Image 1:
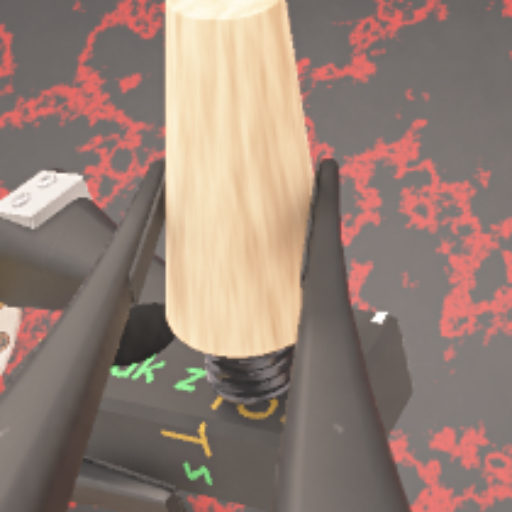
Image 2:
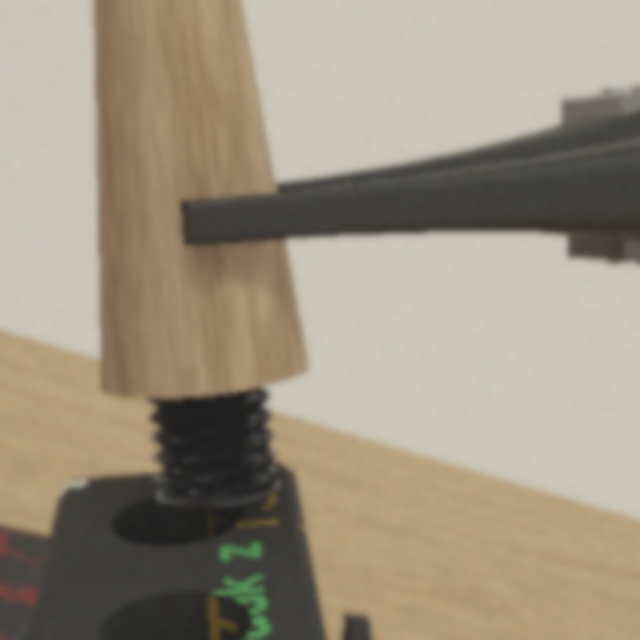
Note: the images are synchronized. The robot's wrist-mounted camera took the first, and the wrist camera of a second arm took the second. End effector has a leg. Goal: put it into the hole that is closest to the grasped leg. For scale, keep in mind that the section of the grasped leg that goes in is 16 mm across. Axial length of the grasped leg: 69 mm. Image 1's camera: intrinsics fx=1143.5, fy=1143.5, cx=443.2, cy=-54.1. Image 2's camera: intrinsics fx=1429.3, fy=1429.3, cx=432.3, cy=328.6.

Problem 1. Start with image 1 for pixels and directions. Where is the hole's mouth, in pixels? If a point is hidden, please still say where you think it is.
(270, 358)
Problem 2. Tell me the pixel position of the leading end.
(255, 370)
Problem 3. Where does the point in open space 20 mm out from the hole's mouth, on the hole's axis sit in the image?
(244, 262)
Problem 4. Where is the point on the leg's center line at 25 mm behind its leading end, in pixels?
(245, 247)
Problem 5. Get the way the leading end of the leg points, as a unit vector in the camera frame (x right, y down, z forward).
[-0.01, 0.92, 0.40]
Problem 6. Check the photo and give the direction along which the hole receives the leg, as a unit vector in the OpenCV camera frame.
[0.16, 0.92, 0.37]
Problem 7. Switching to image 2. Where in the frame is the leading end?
(218, 495)
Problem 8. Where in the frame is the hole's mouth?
(177, 518)
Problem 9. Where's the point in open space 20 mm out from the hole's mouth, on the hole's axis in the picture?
(165, 368)
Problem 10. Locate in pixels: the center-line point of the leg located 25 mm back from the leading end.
(198, 300)
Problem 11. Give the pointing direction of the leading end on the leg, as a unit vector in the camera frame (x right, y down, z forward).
[0.08, 0.99, 0.14]
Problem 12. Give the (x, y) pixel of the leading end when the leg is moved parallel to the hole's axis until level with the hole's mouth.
(220, 512)
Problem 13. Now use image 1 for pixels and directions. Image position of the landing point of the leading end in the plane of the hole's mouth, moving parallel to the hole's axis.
(258, 381)
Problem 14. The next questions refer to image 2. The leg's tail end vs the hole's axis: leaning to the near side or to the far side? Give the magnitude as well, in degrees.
9.4° to the far side
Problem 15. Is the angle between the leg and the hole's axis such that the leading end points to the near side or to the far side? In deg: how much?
9.4° to the near side
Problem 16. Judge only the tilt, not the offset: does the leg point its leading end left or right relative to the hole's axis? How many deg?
1.6° right
